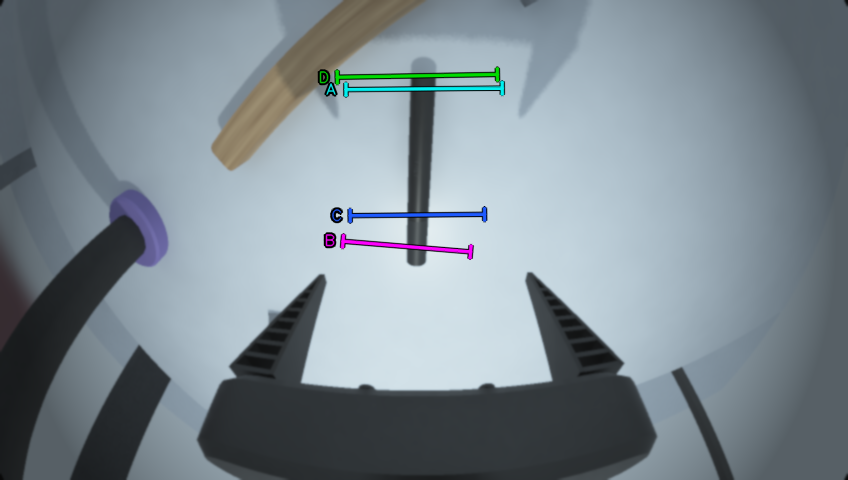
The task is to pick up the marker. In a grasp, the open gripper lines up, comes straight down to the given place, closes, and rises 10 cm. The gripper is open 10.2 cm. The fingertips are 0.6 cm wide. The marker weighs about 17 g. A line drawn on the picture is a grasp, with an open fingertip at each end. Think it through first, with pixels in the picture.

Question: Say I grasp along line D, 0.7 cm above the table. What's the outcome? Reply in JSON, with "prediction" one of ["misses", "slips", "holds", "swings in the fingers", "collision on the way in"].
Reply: Open fingertips: (337, 77) and (497, 74)
Way in: a finger hits the hammer at (322, 72).
Answer: {"prediction": "collision on the way in"}
